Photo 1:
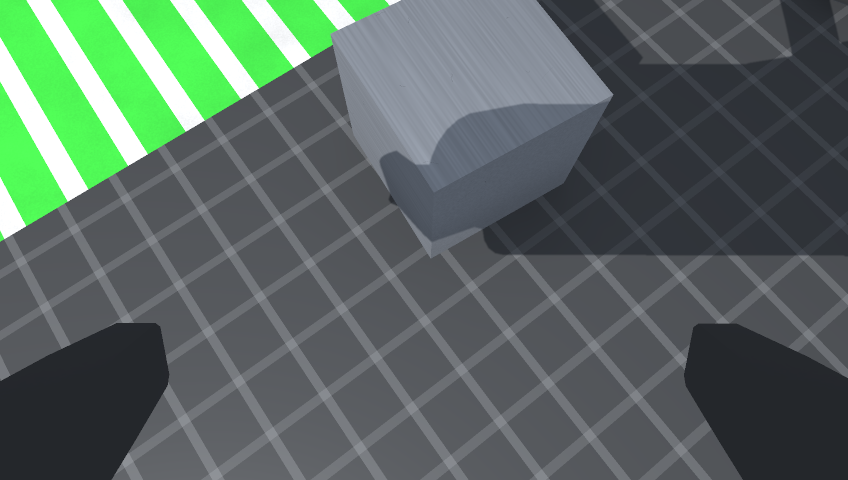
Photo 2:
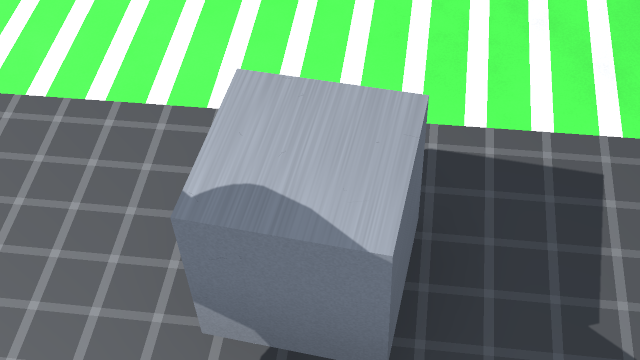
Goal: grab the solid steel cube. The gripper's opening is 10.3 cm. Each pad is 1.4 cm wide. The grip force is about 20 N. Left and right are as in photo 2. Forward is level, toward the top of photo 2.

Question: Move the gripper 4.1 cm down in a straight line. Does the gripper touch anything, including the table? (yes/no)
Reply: no
